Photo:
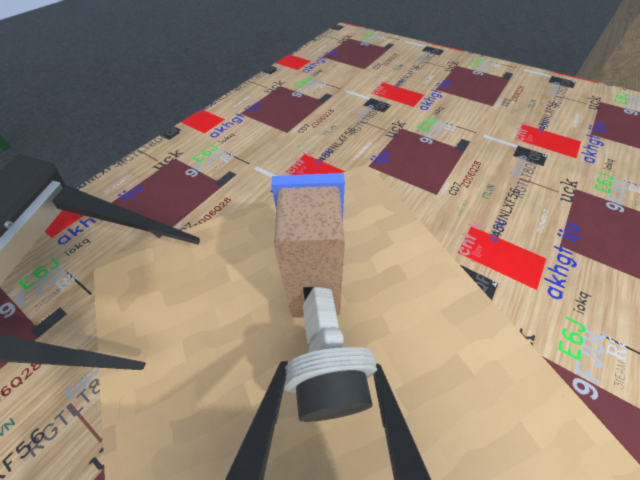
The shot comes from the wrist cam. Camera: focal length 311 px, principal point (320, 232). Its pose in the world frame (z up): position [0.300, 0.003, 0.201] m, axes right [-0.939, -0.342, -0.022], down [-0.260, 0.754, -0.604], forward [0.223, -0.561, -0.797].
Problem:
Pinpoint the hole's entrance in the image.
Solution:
(314, 295)
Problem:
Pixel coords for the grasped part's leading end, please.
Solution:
(317, 296)
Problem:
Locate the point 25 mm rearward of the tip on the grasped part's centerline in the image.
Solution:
(323, 332)
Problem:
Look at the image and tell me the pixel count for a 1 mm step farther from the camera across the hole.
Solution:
0.6
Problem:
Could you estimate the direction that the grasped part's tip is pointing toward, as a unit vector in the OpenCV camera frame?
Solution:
[-0.15, -0.78, 0.60]
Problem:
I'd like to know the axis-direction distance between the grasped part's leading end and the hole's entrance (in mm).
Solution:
3.7
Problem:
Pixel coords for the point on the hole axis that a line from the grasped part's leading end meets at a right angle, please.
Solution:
(314, 300)
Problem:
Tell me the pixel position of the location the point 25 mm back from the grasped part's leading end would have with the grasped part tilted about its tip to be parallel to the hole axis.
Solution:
(318, 333)
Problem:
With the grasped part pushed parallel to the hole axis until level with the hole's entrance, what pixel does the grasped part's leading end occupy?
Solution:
(317, 291)
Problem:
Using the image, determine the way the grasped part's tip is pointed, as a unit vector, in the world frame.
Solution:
[0.48, -0.88, 0.00]
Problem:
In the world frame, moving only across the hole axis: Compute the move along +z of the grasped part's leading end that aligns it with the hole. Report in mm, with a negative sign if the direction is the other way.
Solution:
-6.7
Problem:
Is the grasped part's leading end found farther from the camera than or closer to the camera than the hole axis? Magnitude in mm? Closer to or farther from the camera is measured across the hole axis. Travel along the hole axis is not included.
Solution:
6.8 mm closer
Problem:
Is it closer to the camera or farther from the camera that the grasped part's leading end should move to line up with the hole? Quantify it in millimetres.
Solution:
6.8 mm farther
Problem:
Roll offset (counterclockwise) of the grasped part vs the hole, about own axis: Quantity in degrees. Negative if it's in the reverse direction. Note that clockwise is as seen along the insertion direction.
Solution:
-20
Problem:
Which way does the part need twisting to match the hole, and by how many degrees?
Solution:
Counterclockwise, 20°
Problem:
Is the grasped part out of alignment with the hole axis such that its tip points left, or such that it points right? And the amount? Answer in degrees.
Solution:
7° left
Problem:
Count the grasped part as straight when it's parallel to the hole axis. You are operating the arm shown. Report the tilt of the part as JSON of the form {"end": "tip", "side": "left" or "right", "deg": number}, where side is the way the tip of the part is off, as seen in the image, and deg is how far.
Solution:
{"end": "tip", "side": "left", "deg": 7}
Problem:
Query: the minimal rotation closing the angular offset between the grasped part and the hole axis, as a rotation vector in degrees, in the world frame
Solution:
[0, 0, -7]
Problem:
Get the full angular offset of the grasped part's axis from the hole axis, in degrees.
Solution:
7
